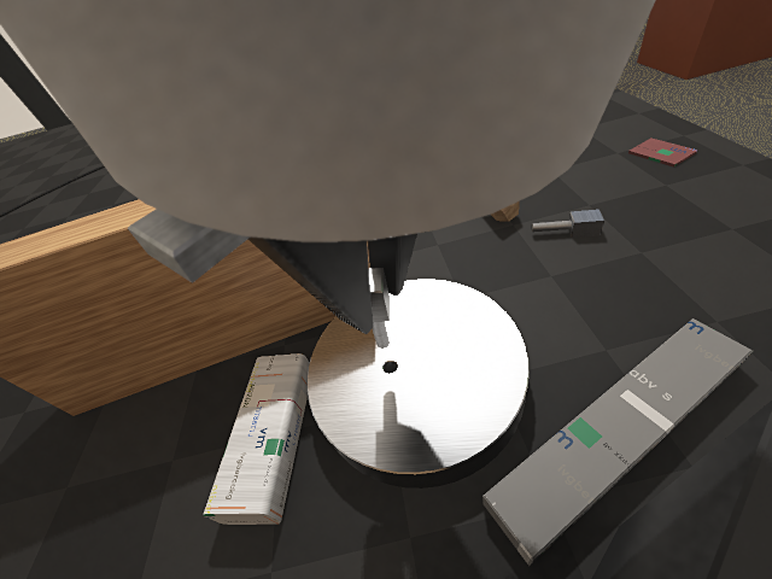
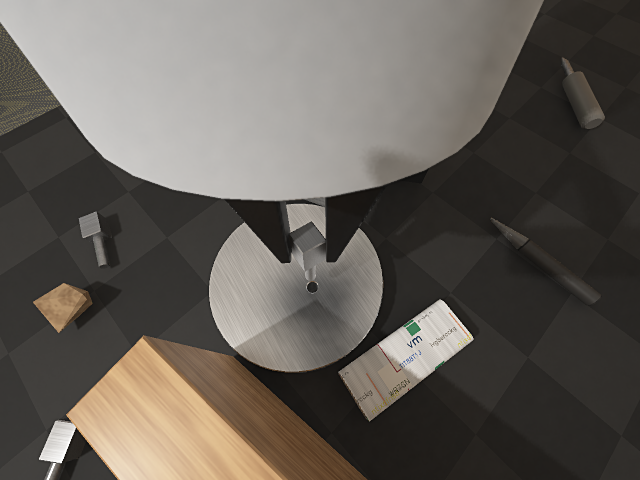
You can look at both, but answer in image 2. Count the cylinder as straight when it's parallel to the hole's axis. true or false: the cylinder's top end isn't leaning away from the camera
false
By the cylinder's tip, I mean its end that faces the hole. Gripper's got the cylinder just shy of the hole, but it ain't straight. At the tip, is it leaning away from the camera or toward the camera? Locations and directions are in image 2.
Toward
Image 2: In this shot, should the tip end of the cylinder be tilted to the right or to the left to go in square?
It should be tilted to the right.
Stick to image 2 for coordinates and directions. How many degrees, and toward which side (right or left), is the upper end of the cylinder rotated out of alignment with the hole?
2° to the right
